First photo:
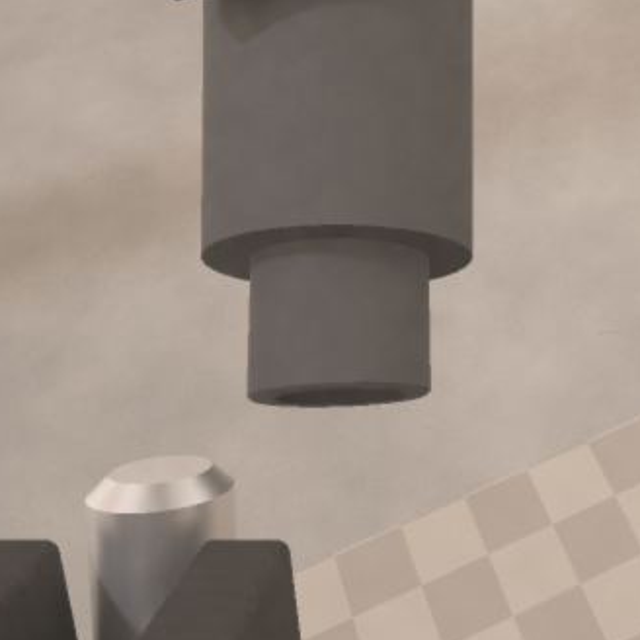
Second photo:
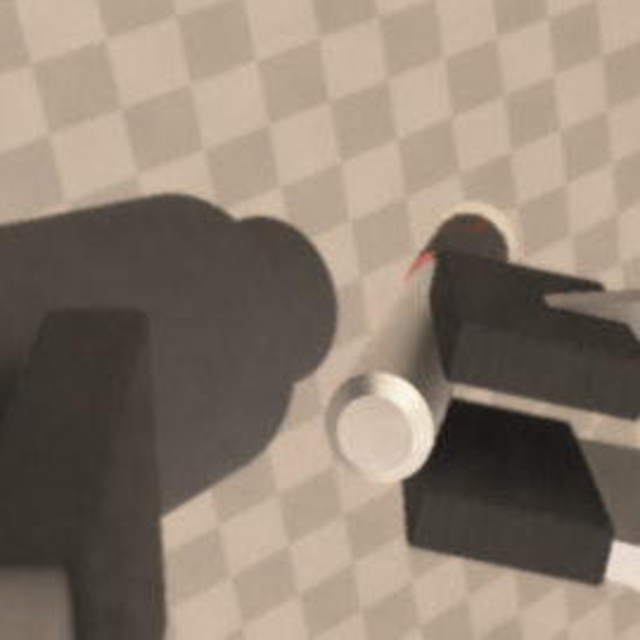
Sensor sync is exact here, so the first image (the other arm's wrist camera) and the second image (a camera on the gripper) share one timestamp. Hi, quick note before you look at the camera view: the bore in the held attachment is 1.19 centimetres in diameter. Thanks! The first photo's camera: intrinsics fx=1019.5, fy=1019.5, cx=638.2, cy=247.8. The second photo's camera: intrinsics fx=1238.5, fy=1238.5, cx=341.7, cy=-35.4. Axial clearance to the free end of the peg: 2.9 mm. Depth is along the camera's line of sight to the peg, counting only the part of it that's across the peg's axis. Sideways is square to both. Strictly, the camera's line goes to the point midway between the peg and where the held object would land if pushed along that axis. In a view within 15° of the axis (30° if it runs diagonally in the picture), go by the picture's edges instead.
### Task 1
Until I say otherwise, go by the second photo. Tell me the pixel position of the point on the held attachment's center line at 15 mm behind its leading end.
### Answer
[167, 339]
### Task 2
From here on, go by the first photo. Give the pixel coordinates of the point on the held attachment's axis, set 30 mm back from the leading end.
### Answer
[342, 96]
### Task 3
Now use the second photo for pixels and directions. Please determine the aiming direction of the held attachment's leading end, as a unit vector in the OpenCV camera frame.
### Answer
[0.54, 0.00, 0.84]
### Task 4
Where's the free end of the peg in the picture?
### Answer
[375, 433]
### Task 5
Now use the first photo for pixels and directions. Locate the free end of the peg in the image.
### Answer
[161, 469]
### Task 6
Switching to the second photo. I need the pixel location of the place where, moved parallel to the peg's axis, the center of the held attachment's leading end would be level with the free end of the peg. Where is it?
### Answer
[277, 291]
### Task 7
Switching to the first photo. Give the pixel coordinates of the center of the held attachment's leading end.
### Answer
[341, 397]
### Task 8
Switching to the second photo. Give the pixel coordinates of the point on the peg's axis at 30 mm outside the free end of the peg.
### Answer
[295, 587]
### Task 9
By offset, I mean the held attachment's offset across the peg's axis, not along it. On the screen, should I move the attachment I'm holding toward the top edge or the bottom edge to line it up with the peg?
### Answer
bottom
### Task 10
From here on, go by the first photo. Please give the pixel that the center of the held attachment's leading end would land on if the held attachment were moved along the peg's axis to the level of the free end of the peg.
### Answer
[341, 427]
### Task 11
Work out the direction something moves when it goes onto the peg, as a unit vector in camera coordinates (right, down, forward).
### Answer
[0.00, 1.00, 0.09]
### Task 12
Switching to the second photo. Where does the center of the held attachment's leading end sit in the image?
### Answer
[269, 299]
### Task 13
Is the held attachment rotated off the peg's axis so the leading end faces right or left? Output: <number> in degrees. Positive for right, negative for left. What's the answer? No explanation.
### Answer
+20
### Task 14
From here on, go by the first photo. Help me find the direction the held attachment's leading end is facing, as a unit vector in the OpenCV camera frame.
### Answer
[0.07, 0.97, -0.25]
